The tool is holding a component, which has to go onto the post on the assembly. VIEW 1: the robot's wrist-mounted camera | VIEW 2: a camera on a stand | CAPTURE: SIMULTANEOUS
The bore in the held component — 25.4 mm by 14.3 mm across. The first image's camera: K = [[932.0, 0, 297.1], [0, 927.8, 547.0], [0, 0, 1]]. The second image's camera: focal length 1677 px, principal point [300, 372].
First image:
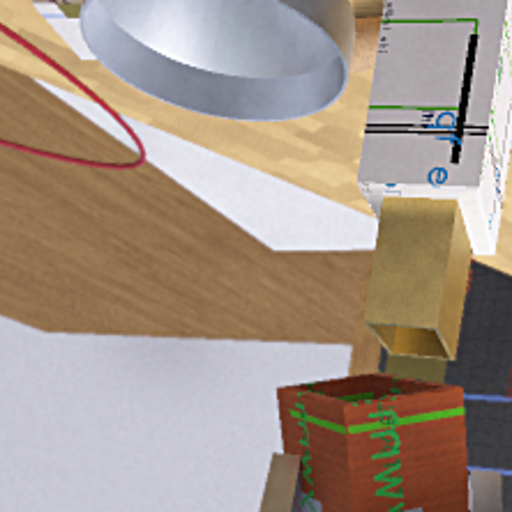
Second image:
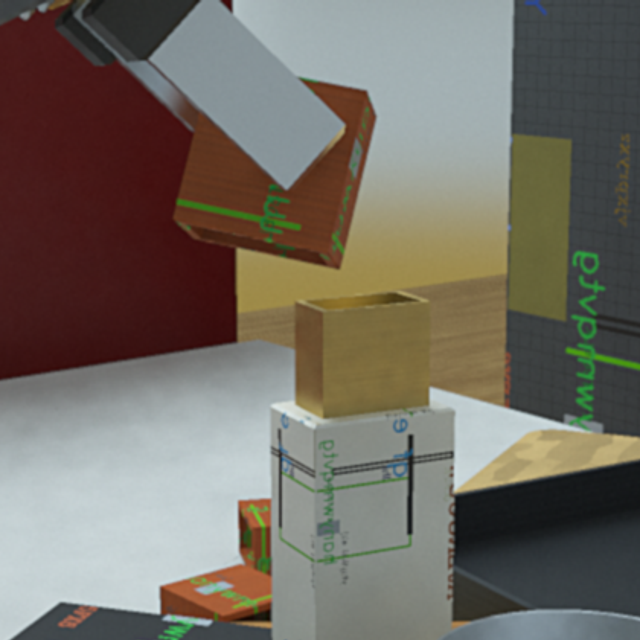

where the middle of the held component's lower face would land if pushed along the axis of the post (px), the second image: [258, 313]
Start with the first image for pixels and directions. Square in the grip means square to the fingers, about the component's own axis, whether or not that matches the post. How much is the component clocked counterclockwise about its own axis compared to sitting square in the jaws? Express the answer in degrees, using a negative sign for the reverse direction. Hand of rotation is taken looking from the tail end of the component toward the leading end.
-26
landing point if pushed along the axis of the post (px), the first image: [375, 304]
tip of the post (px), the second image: [362, 301]
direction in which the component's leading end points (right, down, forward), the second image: [-0.23, 0.97, -0.08]
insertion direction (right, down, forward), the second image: [0.01, 0.97, 0.23]
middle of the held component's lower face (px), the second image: [258, 245]
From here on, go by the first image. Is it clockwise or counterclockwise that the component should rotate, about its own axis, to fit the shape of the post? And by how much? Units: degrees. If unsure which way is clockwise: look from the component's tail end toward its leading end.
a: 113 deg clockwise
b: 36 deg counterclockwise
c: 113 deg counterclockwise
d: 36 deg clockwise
b
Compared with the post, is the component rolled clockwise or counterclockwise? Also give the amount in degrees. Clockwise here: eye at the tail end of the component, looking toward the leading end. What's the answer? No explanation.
clockwise, 36 deg
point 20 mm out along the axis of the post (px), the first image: [394, 454]
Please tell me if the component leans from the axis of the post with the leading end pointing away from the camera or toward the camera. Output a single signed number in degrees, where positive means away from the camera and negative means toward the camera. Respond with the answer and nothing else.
-18
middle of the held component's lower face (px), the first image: [362, 387]
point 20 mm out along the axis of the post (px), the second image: [362, 198]
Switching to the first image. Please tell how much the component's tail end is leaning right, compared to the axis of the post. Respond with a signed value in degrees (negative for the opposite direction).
+13
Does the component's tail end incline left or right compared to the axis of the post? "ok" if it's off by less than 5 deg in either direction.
right
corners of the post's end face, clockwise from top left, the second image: [294, 300], [399, 290], [430, 301], [323, 311]
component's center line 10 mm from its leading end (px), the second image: [270, 194]
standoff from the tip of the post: 12.8 mm
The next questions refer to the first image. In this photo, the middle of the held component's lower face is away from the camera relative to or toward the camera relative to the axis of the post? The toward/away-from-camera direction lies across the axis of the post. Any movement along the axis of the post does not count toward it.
toward
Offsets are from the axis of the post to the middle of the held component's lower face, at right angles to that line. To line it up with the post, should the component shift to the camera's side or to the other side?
the other side
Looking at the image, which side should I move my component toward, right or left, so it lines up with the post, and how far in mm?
Right, 6.9 mm
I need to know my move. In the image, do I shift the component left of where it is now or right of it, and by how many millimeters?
Right of it, 6.9 mm
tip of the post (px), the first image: [411, 342]
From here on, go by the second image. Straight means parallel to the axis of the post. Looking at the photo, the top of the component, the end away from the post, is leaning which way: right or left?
right
